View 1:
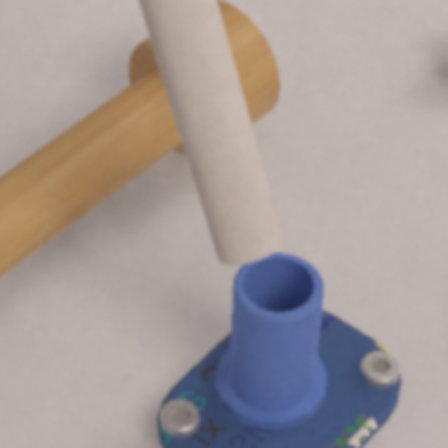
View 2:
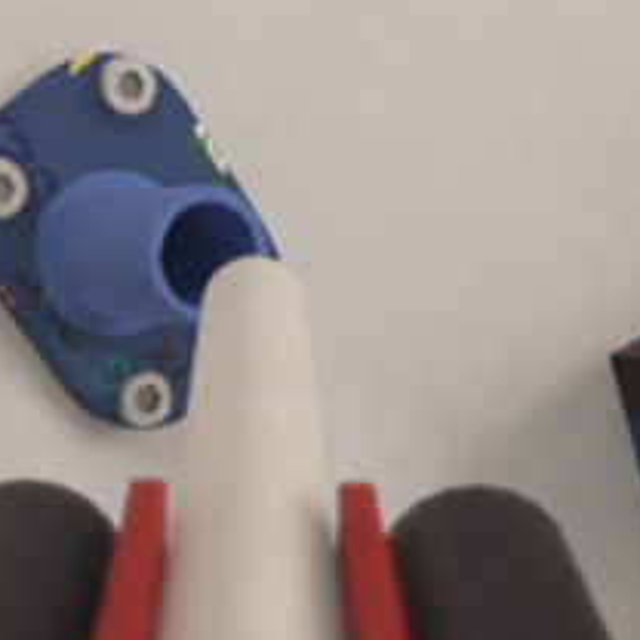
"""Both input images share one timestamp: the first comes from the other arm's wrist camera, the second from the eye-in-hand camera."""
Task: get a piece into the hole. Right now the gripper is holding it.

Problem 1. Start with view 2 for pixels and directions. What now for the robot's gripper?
Swing the piece's rear end 12° up in the image and 28° away from the camera, pivoting on its tip. Move the piece 4.5 mm up in the image. Then push it straight in.
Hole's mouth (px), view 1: (278, 284)
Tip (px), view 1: (250, 248)
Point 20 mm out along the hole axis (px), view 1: (287, 179)
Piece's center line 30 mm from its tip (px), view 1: (186, 30)
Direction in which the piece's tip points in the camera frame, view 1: [0.30, 0.80, 0.52]
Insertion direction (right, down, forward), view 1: [0.01, 0.52, 0.85]
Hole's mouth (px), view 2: (209, 256)
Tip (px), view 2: (254, 308)
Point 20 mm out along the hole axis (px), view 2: (320, 259)
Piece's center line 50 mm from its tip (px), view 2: (252, 492)
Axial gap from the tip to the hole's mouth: 8.5 mm
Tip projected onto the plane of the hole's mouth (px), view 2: (210, 305)
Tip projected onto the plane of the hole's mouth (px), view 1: (248, 291)
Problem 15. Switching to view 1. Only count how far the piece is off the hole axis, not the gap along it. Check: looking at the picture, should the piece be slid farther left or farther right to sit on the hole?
Farther right
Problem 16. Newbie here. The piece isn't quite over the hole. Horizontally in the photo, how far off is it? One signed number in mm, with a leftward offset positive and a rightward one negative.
+4.2 mm
